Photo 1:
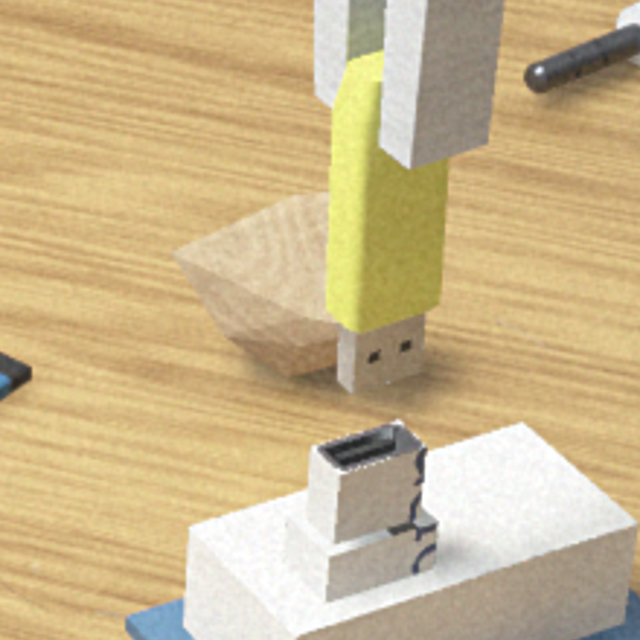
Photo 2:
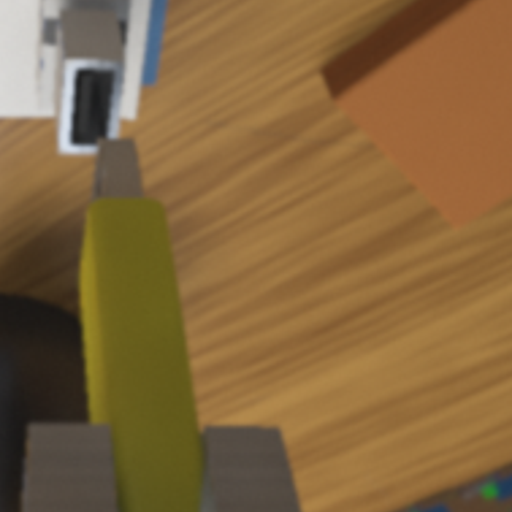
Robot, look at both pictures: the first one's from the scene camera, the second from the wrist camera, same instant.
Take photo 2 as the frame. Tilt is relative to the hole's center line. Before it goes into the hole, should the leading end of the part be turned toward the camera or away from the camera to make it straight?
away
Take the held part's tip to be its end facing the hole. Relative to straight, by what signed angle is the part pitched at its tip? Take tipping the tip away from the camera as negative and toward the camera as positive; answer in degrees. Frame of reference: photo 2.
+2°
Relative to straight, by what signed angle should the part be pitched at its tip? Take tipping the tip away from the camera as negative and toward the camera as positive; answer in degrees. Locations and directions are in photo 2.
-2°
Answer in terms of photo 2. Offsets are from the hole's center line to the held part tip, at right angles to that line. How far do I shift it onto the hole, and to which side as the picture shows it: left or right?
1 mm to the left
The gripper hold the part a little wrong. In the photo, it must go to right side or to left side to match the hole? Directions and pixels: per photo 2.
Left side
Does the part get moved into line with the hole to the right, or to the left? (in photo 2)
left
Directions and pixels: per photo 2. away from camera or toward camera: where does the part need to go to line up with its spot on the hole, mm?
toward camera, 1 mm
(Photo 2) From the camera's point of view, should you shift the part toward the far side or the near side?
The near side
